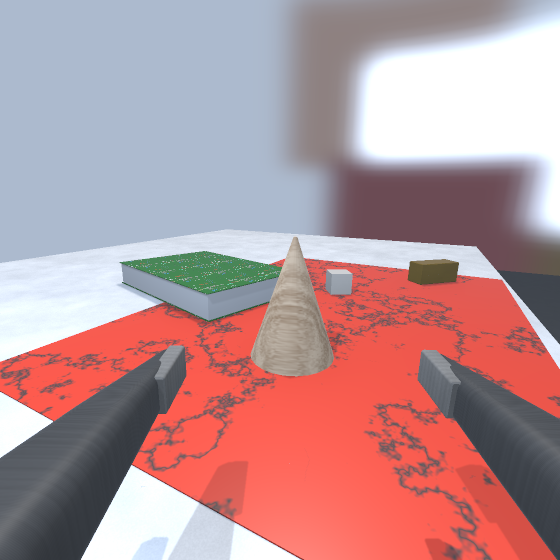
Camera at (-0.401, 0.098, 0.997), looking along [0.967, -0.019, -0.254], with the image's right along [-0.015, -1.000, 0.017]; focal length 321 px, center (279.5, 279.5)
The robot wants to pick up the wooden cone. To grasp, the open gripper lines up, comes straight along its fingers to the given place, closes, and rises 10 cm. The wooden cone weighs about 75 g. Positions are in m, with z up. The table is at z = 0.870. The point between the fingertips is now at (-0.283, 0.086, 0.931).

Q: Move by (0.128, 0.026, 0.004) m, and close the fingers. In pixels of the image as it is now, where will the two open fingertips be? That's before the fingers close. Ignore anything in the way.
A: (196, 275) and (316, 277)

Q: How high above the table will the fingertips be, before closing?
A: 0.065 m

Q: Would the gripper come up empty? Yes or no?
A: No

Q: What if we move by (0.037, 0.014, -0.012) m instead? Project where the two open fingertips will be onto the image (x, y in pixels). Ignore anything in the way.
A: (180, 347) and (360, 350)

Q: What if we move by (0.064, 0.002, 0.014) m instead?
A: (209, 284) and (370, 287)
